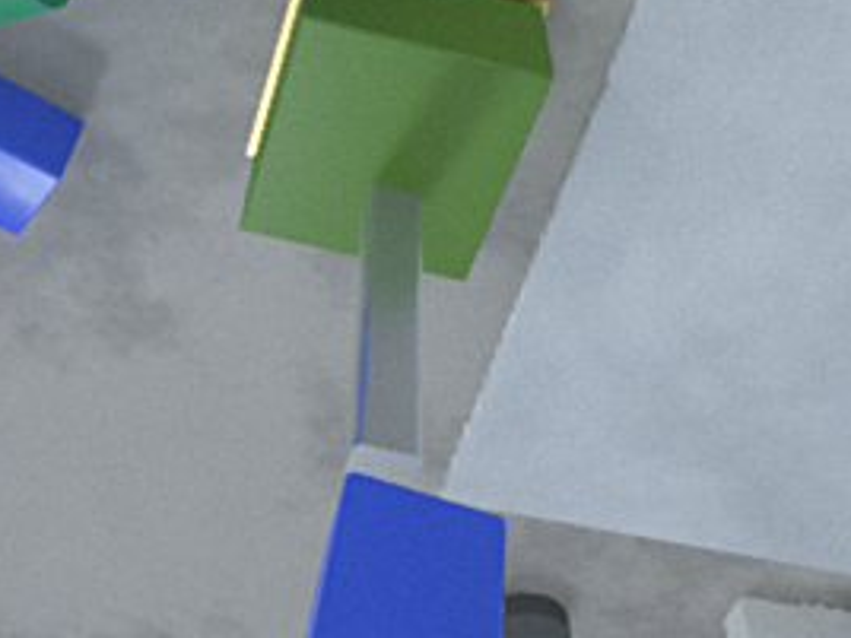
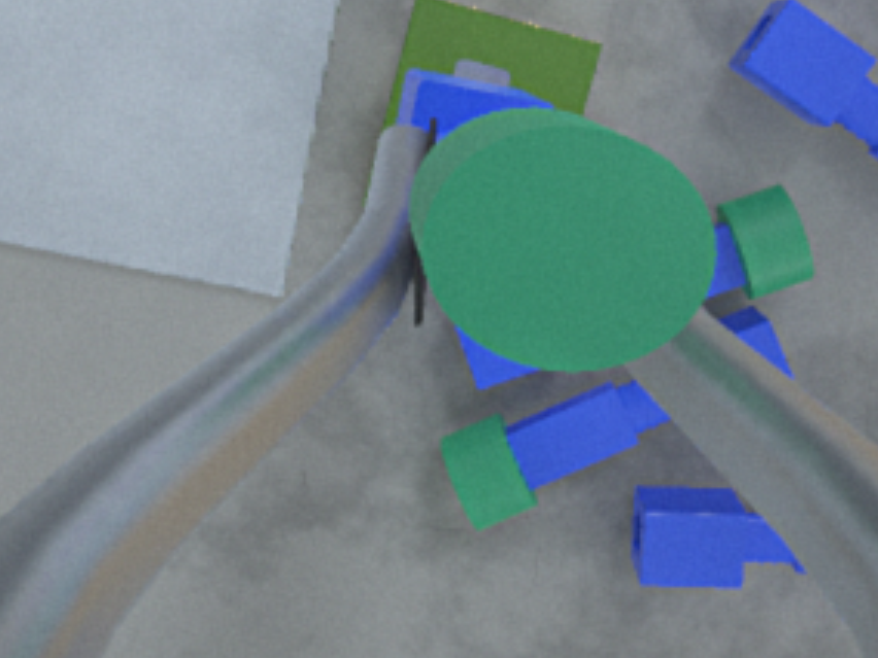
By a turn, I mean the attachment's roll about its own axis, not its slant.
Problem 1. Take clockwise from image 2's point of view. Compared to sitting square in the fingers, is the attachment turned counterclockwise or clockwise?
Clockwise
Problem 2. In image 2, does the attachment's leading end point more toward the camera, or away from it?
Away
